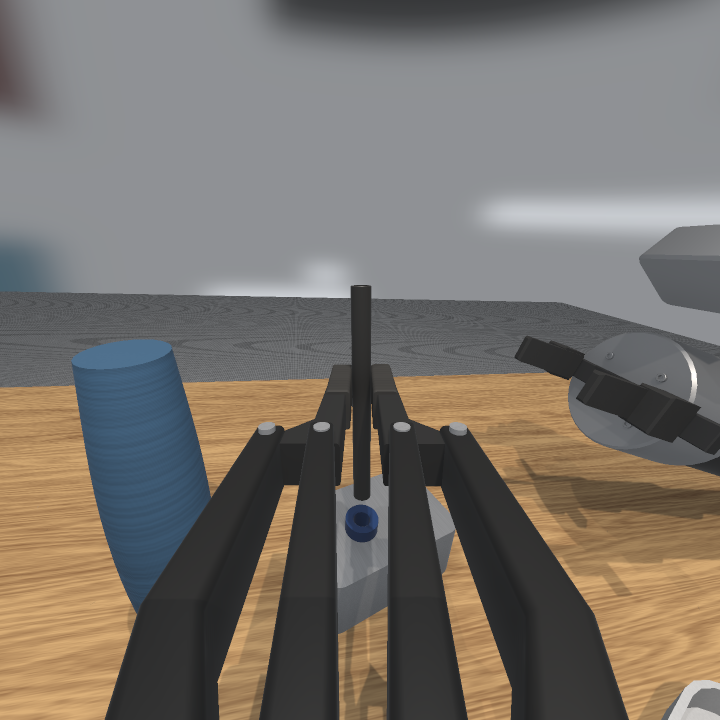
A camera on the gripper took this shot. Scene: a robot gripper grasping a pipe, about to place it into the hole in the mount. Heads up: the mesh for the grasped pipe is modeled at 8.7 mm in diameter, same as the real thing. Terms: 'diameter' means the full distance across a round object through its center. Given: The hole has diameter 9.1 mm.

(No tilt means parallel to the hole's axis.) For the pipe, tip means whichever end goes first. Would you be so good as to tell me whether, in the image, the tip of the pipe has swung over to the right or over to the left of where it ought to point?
It has swung 4.3° over to the right.
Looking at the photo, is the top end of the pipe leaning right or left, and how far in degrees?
Left, 4.3°
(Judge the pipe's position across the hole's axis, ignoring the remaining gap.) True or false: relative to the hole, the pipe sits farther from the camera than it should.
False
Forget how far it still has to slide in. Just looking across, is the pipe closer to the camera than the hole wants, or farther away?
closer
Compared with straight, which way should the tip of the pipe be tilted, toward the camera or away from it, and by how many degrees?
Away from the camera, 5.0°
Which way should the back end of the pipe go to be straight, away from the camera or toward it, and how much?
Toward the camera, 5.0 degrees.
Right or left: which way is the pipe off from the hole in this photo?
It's off to the left.
